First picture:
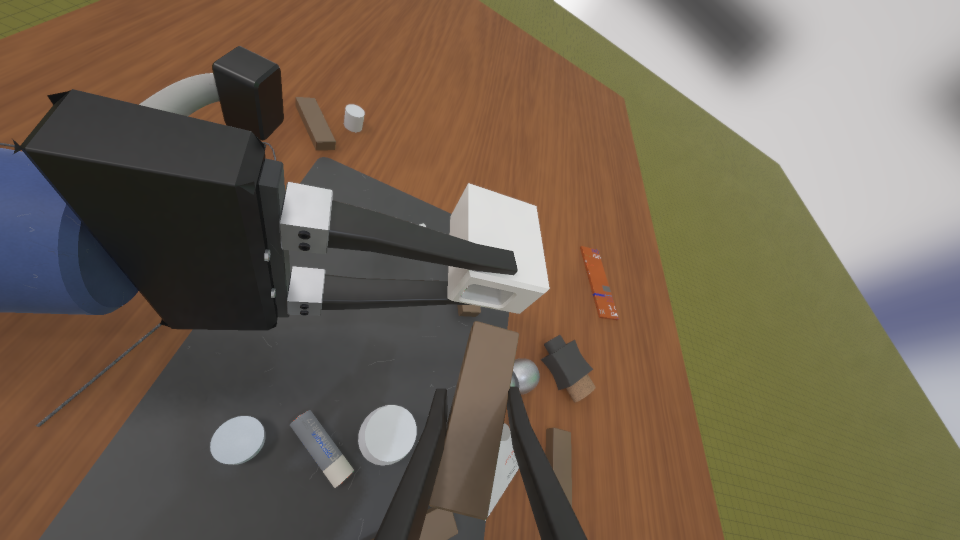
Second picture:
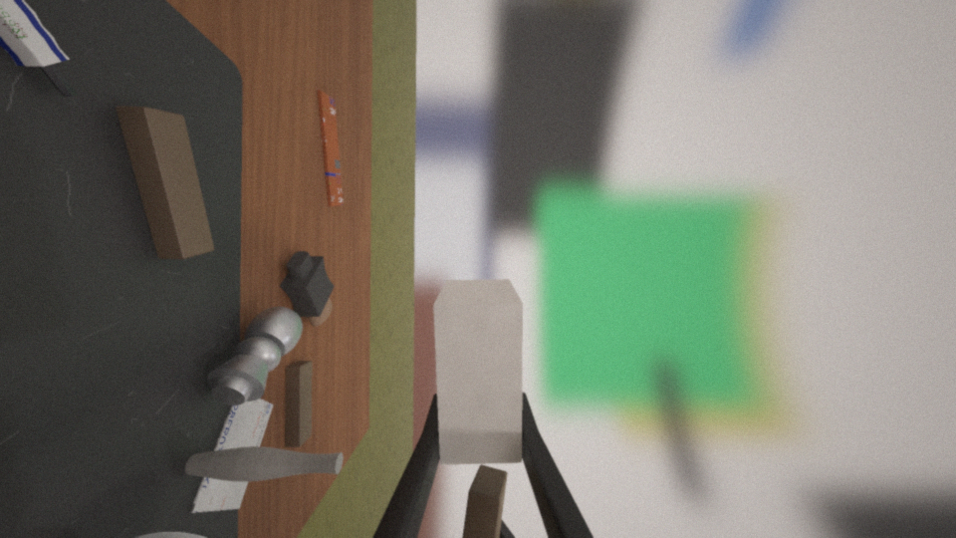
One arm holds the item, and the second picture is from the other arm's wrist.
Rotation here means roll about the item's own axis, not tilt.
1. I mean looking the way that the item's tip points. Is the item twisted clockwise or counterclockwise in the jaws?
Clockwise

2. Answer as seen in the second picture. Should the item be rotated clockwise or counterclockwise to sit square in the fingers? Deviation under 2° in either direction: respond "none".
Clockwise

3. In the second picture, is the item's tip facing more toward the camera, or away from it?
Toward

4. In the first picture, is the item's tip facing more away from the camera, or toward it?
Away
